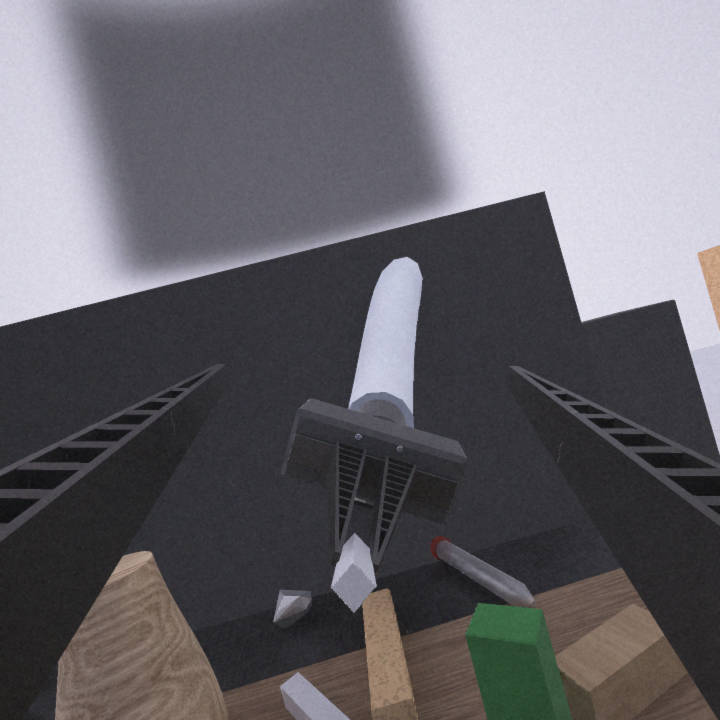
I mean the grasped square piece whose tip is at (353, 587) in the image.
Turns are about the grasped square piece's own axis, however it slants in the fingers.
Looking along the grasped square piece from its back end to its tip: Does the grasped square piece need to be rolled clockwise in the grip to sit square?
Yes
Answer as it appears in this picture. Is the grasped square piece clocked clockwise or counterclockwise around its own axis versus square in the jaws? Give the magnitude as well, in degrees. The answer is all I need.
Clockwise, 27 degrees
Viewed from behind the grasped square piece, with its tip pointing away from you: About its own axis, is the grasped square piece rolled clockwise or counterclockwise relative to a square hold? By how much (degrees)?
Counterclockwise, 27 degrees
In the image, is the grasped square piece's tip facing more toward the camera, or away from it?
Toward
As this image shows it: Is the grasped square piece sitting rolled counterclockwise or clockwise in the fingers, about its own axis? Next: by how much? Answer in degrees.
Clockwise, 27 degrees
